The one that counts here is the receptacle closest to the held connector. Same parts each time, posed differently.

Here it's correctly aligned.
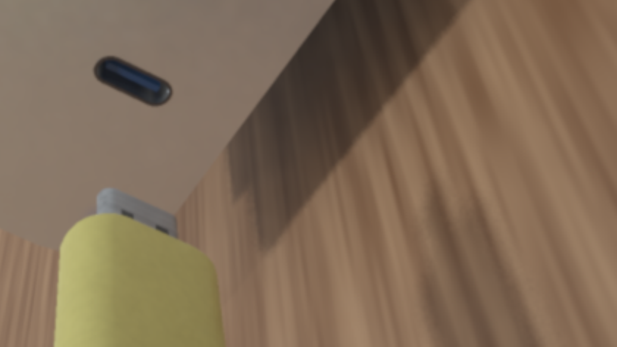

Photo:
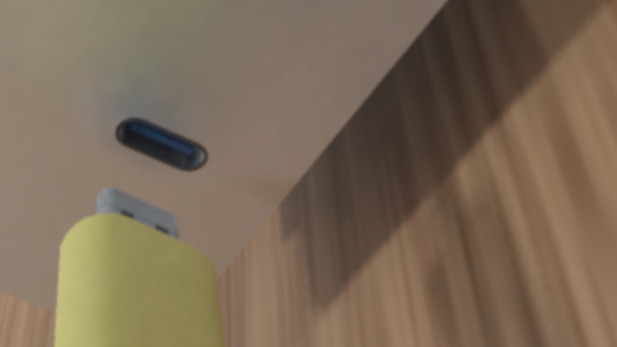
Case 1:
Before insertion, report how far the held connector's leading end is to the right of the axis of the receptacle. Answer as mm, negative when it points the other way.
-2.2
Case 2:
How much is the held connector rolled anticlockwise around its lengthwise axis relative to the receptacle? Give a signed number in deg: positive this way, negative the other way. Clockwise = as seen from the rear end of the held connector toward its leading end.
-2

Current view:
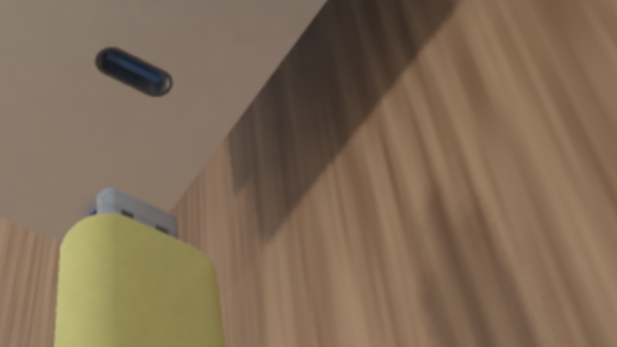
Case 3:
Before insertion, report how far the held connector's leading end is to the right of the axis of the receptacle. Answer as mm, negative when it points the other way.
0.0
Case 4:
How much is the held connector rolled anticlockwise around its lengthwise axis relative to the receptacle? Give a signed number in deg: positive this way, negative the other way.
0

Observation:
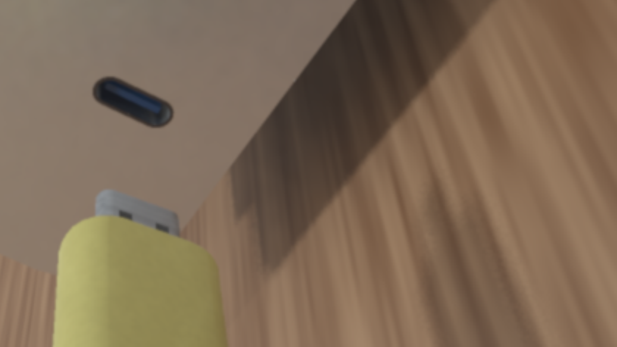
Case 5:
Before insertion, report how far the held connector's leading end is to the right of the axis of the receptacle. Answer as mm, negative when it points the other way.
0.1
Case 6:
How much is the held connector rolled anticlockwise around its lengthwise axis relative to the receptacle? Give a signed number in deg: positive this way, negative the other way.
5

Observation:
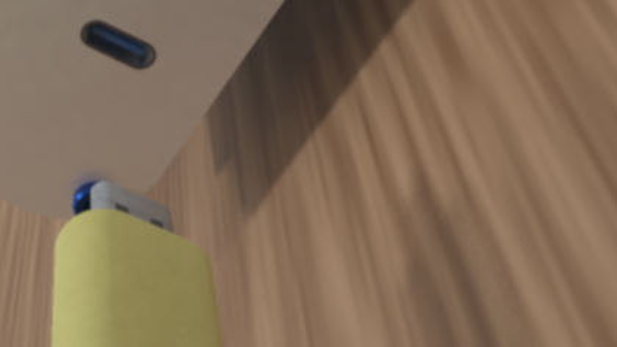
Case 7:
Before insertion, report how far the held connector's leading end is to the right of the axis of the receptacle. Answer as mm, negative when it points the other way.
0.3
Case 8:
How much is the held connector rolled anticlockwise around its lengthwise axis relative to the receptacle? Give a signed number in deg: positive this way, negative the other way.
0

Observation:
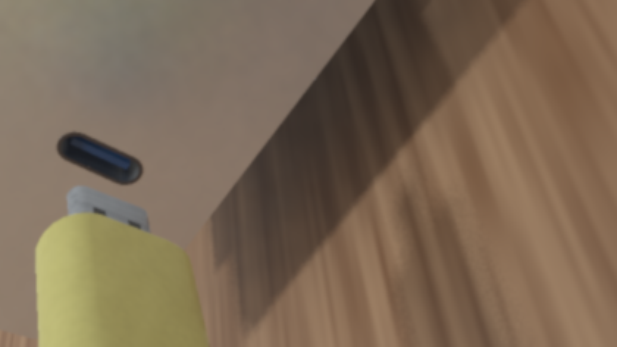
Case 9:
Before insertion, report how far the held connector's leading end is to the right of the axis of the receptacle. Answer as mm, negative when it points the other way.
0.8
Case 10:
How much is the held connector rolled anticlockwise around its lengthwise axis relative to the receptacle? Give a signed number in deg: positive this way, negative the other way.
0

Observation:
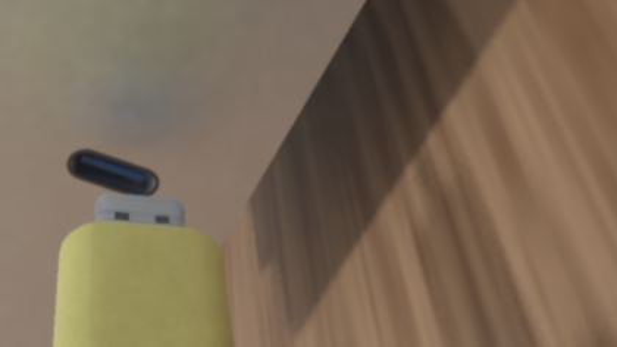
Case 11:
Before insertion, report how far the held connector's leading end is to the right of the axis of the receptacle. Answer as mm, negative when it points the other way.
2.5
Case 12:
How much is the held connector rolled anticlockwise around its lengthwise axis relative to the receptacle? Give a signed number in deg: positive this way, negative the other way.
16

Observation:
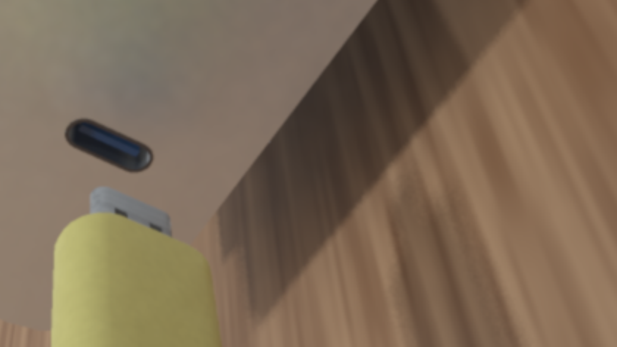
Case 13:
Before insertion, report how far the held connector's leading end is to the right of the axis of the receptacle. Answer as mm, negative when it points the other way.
1.9
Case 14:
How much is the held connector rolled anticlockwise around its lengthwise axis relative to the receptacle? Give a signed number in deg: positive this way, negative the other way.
0
